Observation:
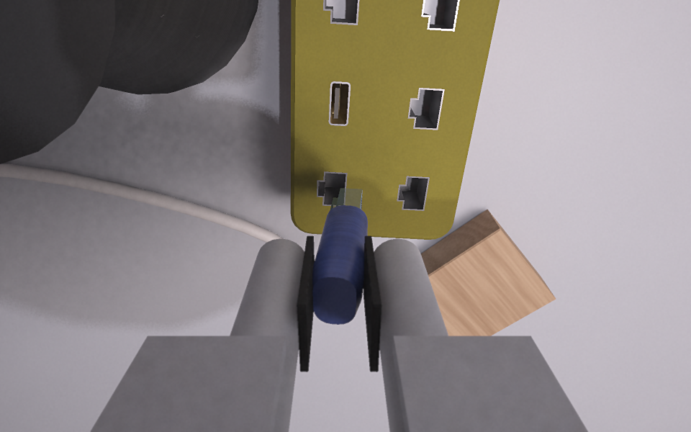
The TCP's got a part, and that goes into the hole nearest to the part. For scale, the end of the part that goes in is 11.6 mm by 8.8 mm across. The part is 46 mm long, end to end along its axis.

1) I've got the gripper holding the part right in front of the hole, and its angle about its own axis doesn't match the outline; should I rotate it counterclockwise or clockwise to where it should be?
Rotate it 3° clockwise.
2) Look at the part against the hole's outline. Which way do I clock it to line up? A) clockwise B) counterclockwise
A
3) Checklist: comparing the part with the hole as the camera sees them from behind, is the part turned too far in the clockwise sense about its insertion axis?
No
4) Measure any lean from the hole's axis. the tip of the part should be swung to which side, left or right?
left
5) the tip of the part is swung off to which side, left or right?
right
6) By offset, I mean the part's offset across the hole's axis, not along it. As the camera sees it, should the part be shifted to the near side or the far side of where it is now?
the far side
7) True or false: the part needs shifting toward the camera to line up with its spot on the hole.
False
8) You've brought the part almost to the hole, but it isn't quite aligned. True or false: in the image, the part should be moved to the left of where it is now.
True
